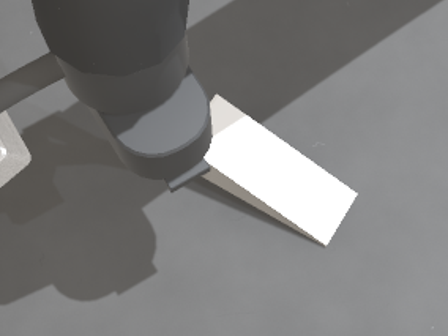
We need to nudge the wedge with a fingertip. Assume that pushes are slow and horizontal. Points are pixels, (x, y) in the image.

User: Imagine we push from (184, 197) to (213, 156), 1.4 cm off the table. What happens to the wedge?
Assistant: It slides, and turns clockwise by about 15° (seen from above).

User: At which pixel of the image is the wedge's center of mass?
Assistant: (250, 162)
